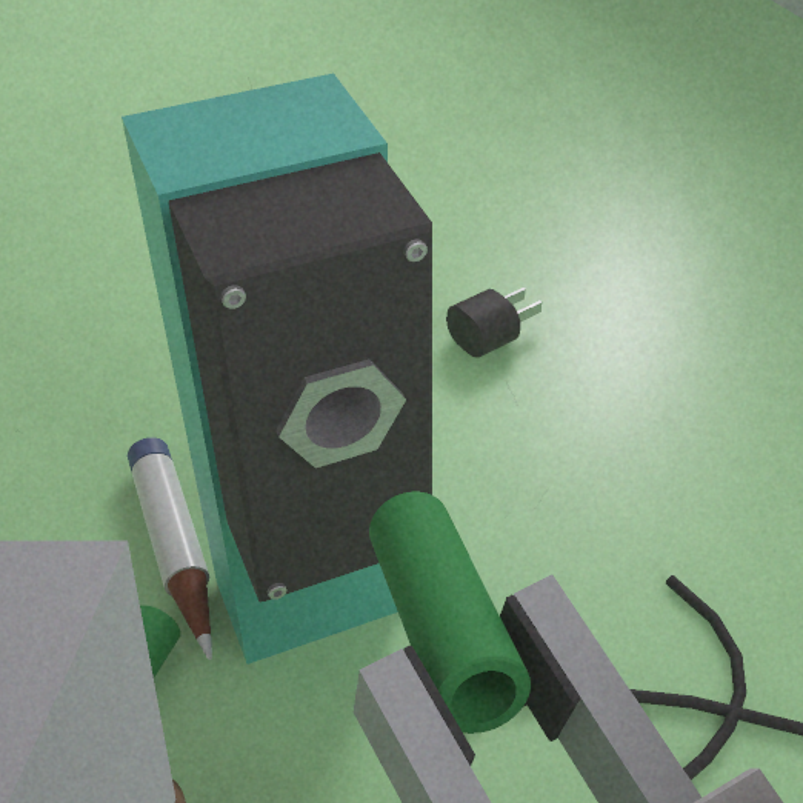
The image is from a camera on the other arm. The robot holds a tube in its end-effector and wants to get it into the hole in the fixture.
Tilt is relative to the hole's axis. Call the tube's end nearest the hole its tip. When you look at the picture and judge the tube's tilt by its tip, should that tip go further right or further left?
The tip should go further left.

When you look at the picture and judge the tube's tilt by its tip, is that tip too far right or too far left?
The tip is too far right.

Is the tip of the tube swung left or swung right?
It's swung right.

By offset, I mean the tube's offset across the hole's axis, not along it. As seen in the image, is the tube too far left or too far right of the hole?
Too far right

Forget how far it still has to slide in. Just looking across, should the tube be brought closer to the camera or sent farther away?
closer

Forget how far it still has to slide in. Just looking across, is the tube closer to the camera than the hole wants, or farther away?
farther away

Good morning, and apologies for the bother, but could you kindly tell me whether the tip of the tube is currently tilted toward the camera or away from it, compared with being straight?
Away
